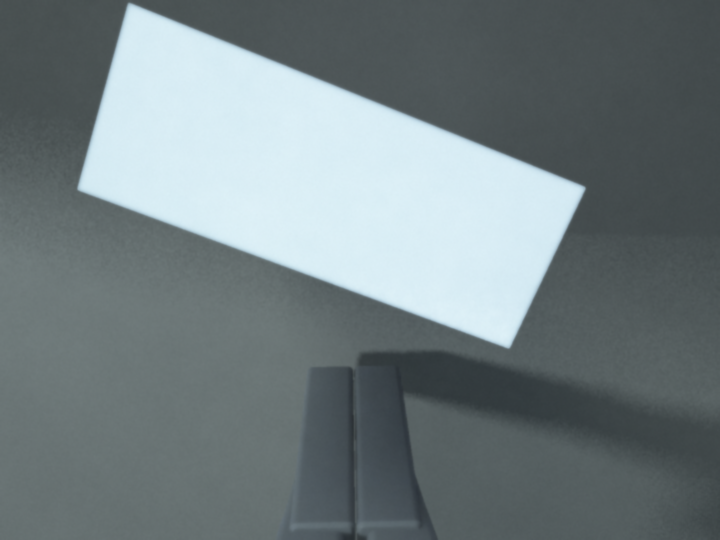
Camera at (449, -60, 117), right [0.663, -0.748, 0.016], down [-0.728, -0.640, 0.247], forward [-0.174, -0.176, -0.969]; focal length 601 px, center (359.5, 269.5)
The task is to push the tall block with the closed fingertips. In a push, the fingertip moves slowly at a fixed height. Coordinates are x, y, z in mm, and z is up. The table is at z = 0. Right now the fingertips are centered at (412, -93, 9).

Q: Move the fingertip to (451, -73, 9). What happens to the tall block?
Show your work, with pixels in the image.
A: The push goes from (353, 380) to (412, 154).
In the image, it goes mostly up.
The center of mass is at (339, 162). Projected to the push's height, it's at (341, 153).
The push's line passes right of the center of mass.
Pushing up, right of the center of mass, turns it counterclockwise.
Answer: It slides, and turns counterclockwise by about 35° (seen from above).

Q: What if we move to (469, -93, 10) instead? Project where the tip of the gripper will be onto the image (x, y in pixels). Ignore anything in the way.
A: (567, 157)

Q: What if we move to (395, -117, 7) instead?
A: (387, 502)

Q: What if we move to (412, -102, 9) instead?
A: (387, 408)

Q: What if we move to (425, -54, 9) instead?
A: (239, 196)

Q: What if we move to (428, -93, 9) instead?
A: (408, 323)
